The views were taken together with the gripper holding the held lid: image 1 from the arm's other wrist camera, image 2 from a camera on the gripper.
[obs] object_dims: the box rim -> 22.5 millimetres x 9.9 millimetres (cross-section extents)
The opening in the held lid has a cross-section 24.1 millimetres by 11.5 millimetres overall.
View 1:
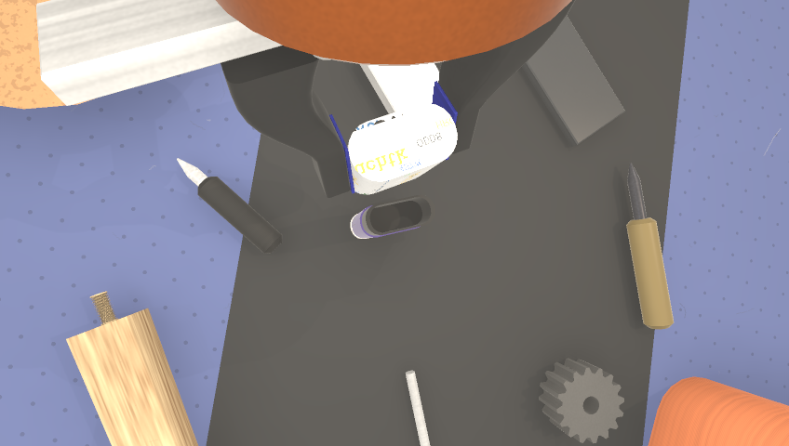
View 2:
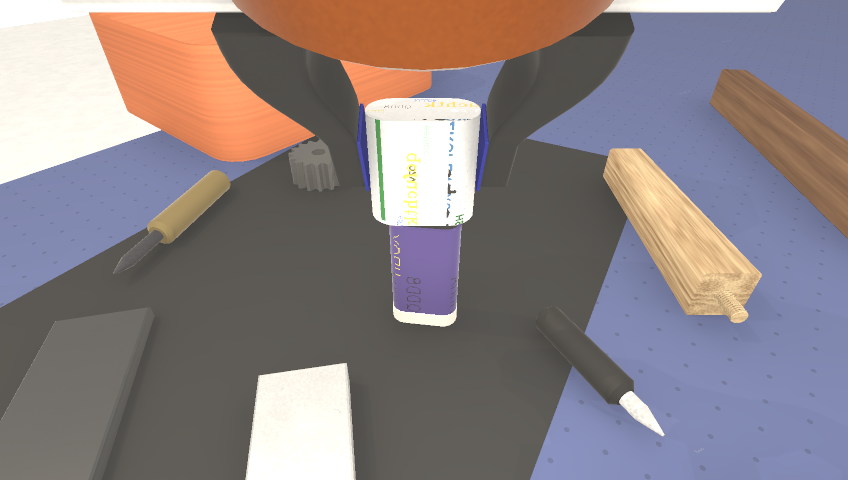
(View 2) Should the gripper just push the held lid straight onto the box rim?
No. Roll the held lid 8 deg clockwise, as seen from its tail end. Shift the held lid 1 mm right and 17 mm to the far side. Then guide it straight on.

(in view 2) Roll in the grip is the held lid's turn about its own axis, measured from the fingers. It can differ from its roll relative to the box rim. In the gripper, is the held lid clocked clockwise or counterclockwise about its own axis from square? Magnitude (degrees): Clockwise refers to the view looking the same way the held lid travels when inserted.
0 deg
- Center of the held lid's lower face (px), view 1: (385, 163)
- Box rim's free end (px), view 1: (400, 214)
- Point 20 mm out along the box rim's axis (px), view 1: (414, 209)
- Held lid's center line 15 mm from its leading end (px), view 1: (394, 153)
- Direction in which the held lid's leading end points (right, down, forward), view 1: [-0.17, 0.04, 0.98]
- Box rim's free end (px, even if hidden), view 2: (425, 186)
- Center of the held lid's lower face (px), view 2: (422, 210)
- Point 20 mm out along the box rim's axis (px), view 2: (425, 125)
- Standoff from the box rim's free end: 2 mm
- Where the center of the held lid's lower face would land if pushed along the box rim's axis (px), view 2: (422, 216)
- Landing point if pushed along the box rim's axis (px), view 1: (384, 164)

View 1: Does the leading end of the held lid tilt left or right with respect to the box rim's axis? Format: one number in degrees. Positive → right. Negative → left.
0

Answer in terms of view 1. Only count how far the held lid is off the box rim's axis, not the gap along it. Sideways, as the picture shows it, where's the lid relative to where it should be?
Too far left

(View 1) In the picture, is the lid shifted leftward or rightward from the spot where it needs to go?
It's shifted leftward.

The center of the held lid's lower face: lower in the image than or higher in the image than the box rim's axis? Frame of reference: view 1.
Higher

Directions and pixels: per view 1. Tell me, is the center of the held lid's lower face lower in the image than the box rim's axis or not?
No
